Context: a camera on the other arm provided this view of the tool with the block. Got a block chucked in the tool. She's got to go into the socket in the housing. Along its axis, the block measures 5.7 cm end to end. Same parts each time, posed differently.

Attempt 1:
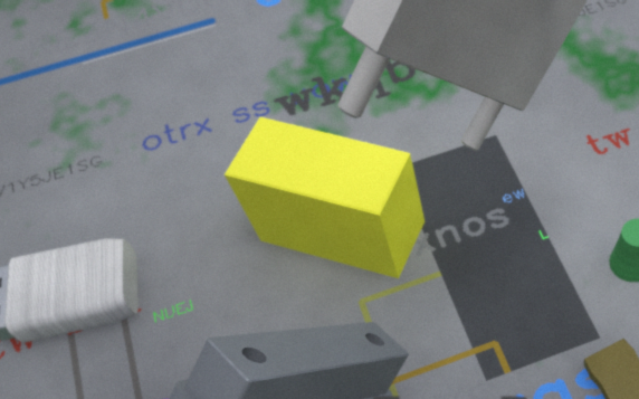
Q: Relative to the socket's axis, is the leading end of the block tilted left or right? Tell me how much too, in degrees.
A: 0 degrees
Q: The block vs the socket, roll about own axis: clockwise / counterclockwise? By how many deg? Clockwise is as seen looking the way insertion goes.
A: 1 degree clockwise
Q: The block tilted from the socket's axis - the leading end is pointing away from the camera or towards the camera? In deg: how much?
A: 0 degrees
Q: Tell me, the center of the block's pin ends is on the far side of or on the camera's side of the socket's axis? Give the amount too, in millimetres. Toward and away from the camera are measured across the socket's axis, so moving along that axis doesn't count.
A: 7 mm to the camera's side
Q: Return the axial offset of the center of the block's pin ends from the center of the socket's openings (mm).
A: 62

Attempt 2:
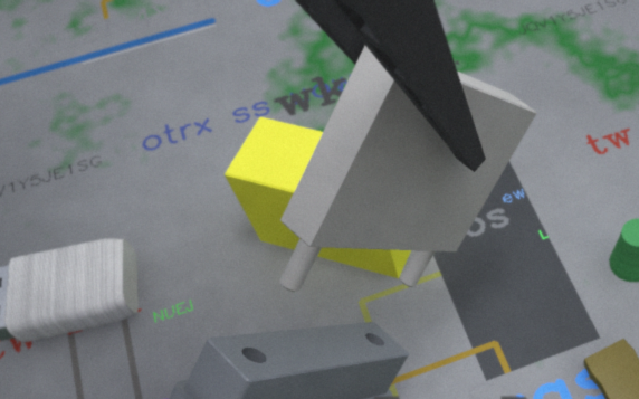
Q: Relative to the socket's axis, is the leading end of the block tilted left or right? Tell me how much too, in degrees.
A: 0 degrees
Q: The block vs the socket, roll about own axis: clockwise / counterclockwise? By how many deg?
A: 0 degrees
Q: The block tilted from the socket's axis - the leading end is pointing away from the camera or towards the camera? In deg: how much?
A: 0 degrees
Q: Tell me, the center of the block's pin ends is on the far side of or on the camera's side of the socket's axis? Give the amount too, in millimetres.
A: 0 mm
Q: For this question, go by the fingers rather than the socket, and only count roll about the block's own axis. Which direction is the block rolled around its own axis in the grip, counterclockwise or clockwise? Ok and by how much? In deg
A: 0 degrees
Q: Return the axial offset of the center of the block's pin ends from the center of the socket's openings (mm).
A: 19

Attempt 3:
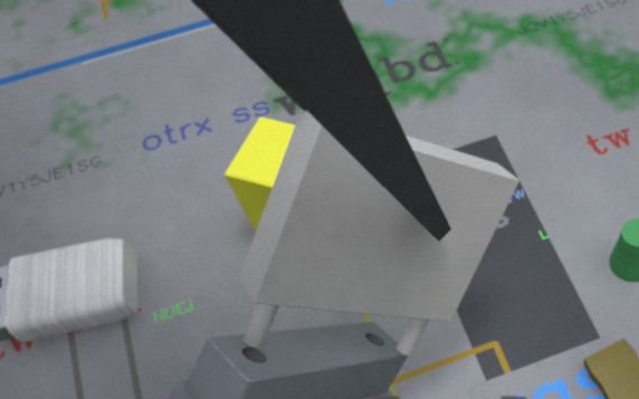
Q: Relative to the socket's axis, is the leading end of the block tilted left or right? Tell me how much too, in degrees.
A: 5 degrees right
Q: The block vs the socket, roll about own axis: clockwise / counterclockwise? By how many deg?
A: 17 degrees clockwise
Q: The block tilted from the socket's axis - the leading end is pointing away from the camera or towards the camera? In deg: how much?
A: 0 degrees
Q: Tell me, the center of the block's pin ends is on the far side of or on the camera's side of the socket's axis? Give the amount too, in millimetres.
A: 1 mm to the camera's side
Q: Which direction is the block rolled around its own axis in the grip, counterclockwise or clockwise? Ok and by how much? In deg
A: 15 degrees clockwise
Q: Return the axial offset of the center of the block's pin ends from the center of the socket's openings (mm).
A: 2

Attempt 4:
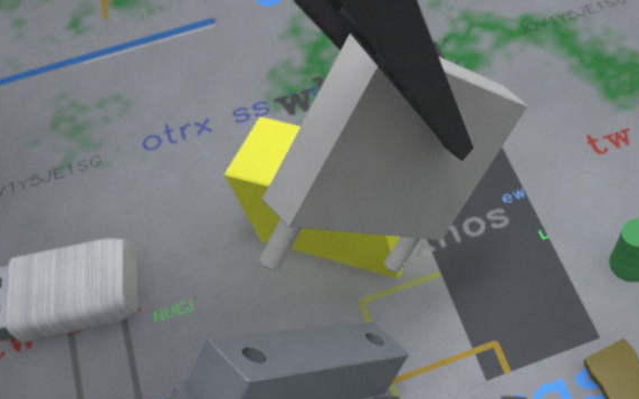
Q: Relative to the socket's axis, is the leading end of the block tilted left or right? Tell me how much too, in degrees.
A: 3 degrees left
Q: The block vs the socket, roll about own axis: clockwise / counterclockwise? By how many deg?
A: 1 degree clockwise
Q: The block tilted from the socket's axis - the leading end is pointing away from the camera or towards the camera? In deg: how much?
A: 2 degrees away
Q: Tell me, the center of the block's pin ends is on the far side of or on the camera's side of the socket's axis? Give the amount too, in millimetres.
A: 4 mm to the far side
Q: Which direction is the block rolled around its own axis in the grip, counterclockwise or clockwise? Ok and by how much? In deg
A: 0 degrees
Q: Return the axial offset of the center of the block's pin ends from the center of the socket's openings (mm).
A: 20

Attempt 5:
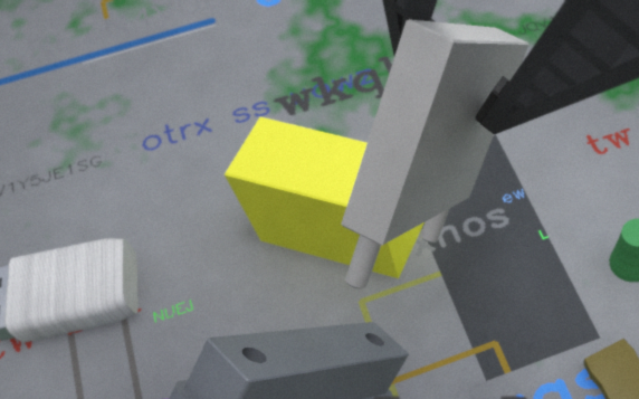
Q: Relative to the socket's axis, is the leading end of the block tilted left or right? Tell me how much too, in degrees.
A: 8 degrees right
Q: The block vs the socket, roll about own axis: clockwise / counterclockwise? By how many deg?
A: 18 degrees counterclockwise
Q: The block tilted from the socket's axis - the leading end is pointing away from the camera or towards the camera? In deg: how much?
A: 3 degrees away
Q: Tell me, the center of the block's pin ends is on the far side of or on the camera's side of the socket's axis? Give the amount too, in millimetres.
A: 2 mm to the far side
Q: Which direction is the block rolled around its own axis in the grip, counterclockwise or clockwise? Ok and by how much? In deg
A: 11 degrees clockwise
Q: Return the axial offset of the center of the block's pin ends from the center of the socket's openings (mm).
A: 30
